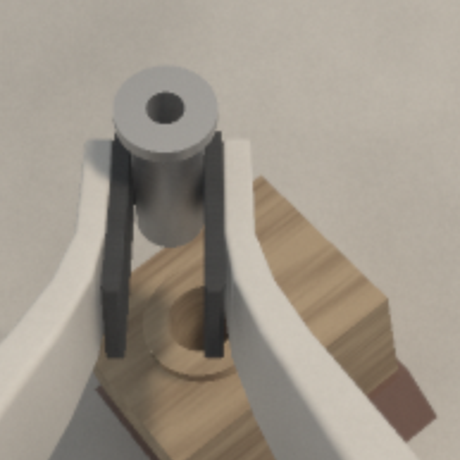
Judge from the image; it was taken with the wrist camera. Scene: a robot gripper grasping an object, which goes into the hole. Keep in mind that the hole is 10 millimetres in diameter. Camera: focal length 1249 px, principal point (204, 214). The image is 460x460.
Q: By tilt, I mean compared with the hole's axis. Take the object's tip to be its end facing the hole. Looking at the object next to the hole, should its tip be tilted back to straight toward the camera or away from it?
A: Its tip should be tilted back toward the camera.

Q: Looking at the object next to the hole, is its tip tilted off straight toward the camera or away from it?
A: Its tip is tilted off away from the camera.

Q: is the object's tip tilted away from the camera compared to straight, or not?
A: yes

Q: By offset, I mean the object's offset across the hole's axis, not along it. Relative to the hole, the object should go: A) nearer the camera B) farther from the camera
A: A

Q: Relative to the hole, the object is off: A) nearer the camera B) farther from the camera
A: B

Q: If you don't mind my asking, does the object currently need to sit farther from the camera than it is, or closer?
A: closer

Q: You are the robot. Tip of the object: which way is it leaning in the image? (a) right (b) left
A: b

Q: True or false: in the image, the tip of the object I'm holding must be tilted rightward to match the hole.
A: True
